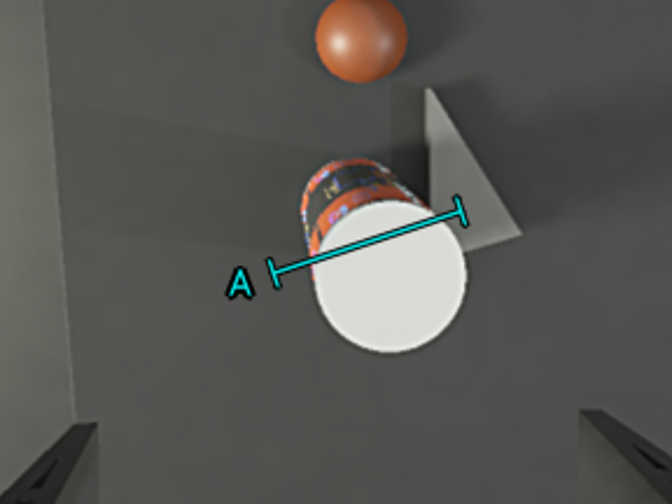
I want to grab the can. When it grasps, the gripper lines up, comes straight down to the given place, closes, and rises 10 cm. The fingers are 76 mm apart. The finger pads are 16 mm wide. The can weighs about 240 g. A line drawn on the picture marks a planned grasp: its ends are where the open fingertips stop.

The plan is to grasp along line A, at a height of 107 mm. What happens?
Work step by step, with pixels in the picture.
Open fingertips: (273, 273) and (461, 211)
Way in: clear.
The fingers overlap it by 27 mm from their tips.
Width at the pads: 52 mm
Once gripped, the pads press on it head-on.
Weight: about 240 g
Center of mass: (368, 236), 8 mm horizontally from the middle of where it's gripped
The pads can hold that.
Answer: It's held firmly, and lifts cleanly.
